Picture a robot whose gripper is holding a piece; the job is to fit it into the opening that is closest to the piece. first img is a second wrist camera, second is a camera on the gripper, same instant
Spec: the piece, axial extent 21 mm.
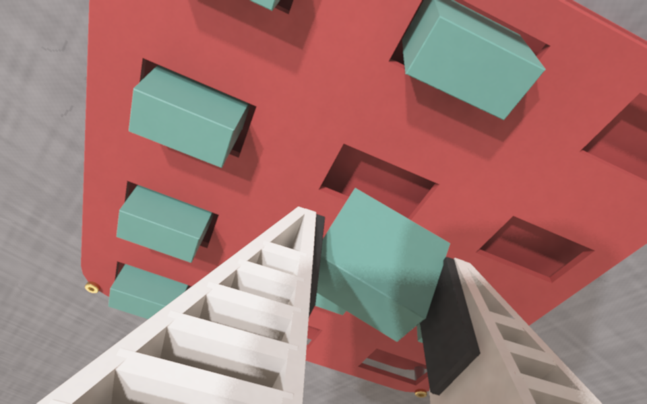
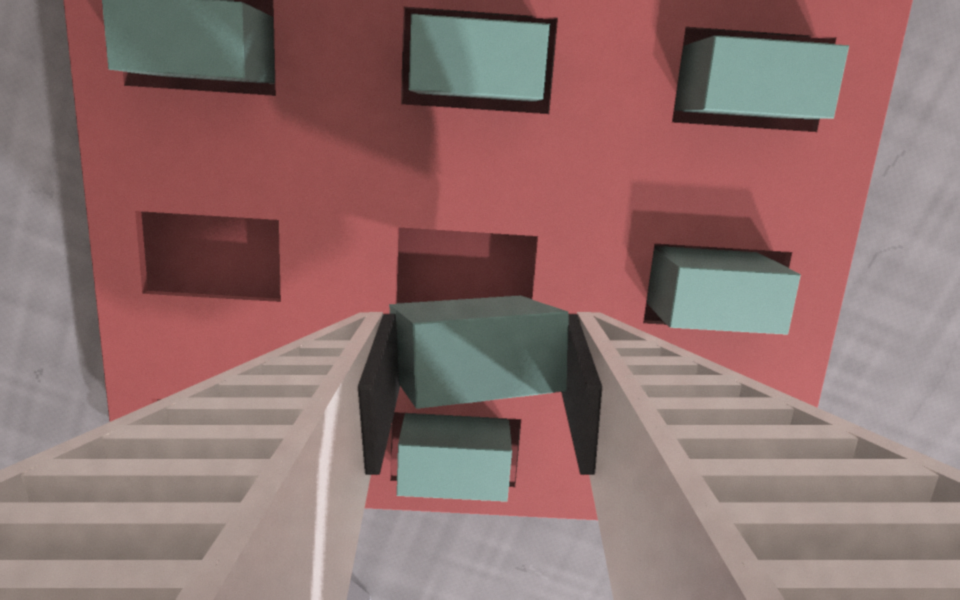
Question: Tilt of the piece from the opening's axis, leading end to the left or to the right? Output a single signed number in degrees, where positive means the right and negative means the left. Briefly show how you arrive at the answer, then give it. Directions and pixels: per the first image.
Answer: Leading end at x=390, y=230
20 mm back along its center line: x=359, y=294
If it were straight, that would be at x=392, y=299
The difference has a component of 32.5 px to the left
At about 4.97 px/mm, that's 32.5 / 4.97 = 6.5 mm
Its rear end leans asin(6.5 / 20) = 19° that way, so its leading end points to the right
=> 19
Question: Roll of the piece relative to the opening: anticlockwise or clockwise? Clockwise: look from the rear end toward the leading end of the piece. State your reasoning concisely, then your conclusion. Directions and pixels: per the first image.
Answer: Across its leading end, its midline runs from x=346, y=203 to x=436, y=256
Matched to the opening, that would run from x=347, y=202 to x=434, y=258
So it's rolled about 4° anticlockwise
=> anticlockwise
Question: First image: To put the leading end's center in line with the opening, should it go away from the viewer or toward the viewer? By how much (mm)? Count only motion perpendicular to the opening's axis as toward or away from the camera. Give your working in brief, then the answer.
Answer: The first image: leading end at x=390, y=230, opening at x=377, y=187
The second image: leading end at x=457, y=334, opening at x=465, y=273
Let g be the gap along the axis, d the offset away from the first image's camera, and s the offset to the right in the first image
s ≈ 3.5 mm
In the first image it looks 10.2 mm out along the axis: 0.61 g + 0.79 d - 0.02 s = 10.2
In the second image it looks 11.2 mm out along the axis: 0.24 g - 0.85 d + 0.46 s = 11.2
Solving: g = 23.0 mm, d = -4.8 mm
=> away, 4.8 mm
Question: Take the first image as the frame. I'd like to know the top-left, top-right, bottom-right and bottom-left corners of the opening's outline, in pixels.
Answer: x=343, y=143, x=439, y=184, x=406, y=225, x=318, y=189
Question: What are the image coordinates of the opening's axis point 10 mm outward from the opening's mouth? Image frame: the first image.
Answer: x=377, y=209
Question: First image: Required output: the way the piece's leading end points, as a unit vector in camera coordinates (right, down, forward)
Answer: [0.43, -0.62, 0.66]
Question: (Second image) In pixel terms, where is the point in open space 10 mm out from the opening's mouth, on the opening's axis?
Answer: x=464, y=285
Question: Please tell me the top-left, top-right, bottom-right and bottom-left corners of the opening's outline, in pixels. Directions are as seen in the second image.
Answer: x=397, y=227, x=538, y=236, x=530, y=316, x=395, y=308
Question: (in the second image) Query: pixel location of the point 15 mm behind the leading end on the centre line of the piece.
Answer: x=482, y=350
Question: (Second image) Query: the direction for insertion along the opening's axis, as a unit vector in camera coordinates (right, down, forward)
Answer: [-0.01, -0.28, 0.96]
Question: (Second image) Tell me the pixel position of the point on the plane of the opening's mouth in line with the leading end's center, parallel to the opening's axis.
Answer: x=460, y=299
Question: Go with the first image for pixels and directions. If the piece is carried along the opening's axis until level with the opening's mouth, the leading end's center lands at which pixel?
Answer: x=389, y=173
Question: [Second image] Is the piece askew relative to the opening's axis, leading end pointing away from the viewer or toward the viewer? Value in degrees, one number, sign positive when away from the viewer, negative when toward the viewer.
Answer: 10
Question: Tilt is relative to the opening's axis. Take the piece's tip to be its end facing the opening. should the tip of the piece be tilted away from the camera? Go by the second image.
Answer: no
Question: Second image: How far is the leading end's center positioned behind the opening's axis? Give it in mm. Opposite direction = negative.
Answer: 5.9
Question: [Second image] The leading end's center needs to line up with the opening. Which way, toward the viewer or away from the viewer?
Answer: toward
